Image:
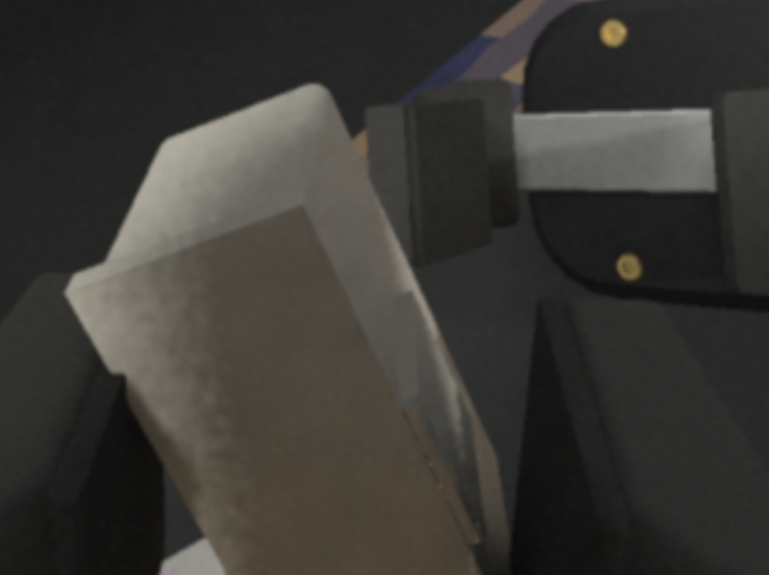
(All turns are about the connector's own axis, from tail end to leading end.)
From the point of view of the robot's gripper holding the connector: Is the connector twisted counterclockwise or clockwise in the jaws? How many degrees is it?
25° counterclockwise
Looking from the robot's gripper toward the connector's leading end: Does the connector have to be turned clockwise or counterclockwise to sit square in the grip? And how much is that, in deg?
25° clockwise
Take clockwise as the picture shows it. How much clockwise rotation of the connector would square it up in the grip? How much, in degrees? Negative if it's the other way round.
25
